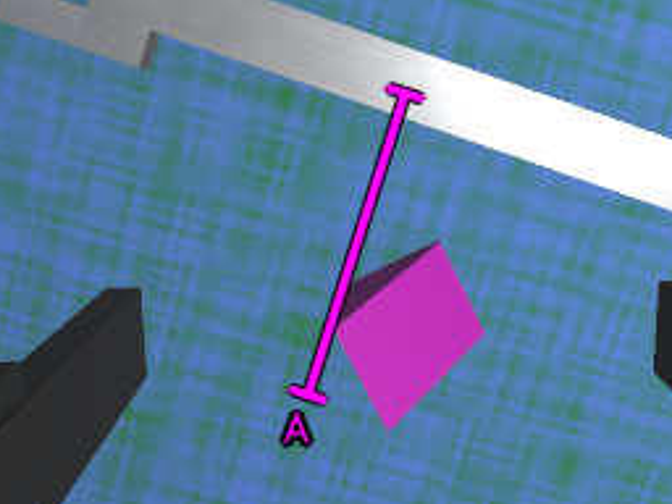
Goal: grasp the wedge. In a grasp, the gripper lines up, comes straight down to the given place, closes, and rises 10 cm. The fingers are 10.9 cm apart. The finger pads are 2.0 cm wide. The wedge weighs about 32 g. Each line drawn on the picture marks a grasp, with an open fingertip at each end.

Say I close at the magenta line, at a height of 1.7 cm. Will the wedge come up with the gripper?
No
